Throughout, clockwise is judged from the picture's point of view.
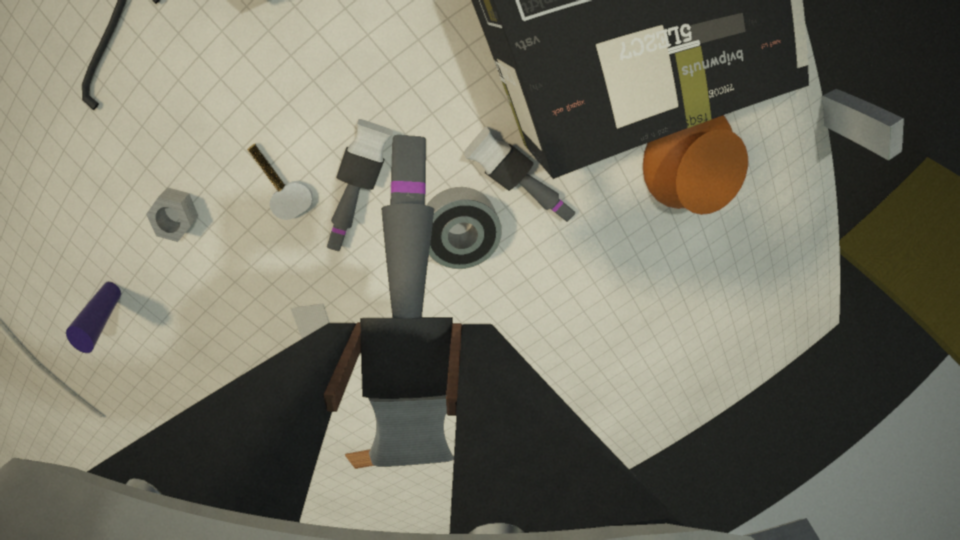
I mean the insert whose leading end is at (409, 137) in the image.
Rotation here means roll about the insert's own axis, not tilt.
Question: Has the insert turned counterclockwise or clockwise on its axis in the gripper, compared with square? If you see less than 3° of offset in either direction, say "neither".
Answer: clockwise
